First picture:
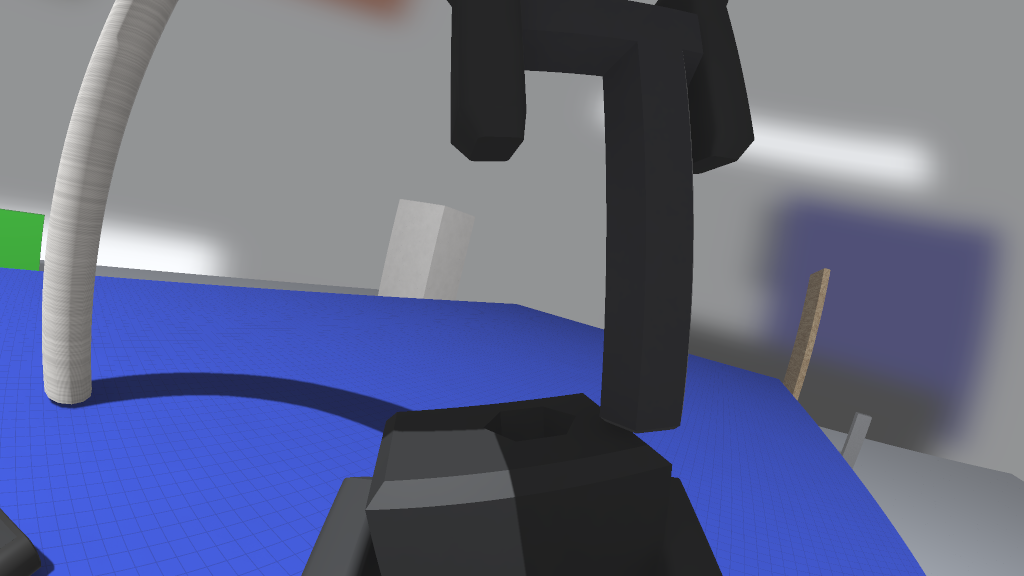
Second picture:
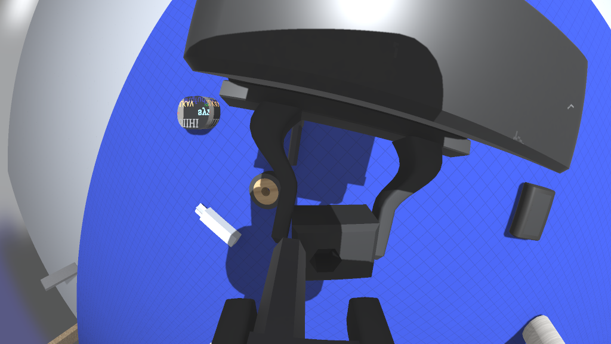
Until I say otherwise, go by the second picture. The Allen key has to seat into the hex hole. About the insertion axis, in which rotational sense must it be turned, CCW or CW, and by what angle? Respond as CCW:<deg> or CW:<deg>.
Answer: CCW:7
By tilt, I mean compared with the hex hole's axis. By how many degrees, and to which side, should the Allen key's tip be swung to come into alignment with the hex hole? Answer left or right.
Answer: 3 degrees, left
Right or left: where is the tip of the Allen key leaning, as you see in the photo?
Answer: right
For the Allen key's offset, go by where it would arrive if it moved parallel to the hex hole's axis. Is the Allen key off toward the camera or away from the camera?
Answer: toward the camera
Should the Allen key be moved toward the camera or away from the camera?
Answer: away from the camera
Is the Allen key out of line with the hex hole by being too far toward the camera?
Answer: Yes
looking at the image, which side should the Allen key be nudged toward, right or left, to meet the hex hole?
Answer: right
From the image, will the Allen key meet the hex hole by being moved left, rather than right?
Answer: No
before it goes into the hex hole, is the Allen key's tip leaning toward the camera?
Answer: no
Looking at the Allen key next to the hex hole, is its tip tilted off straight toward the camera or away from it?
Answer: Its tip is tilted off away from the camera.
